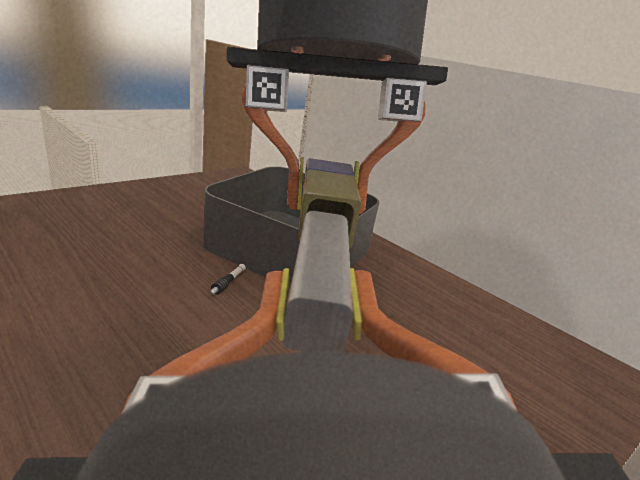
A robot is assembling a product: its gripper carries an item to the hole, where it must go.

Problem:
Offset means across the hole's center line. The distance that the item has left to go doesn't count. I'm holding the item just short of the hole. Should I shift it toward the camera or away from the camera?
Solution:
I should shift it away from the camera.

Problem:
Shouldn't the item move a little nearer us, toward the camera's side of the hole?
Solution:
No

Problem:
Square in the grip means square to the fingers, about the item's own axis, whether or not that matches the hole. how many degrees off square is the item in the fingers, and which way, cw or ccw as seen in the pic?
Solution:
9° cw

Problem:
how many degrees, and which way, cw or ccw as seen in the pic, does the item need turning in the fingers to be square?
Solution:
9° ccw

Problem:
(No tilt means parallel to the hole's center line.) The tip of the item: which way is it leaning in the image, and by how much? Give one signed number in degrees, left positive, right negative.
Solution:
-3°

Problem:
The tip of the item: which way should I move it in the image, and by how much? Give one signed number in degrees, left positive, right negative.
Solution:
3°

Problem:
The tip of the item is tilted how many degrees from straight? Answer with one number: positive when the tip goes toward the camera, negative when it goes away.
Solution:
-4°

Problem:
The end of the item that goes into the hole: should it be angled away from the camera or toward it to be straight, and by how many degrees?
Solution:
Toward the camera, 4°

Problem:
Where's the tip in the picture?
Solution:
(324, 232)

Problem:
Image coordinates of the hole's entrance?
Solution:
(328, 222)

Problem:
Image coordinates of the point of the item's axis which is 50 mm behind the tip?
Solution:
(318, 310)

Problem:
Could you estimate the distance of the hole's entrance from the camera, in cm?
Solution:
16.0 cm

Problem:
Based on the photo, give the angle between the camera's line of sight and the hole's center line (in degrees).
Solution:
26 degrees

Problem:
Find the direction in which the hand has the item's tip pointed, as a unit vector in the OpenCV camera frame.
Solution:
[0.04, -0.42, 0.91]

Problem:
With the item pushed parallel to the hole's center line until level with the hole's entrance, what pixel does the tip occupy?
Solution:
(323, 220)

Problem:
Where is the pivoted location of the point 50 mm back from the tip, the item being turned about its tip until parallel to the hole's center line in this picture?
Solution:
(327, 319)
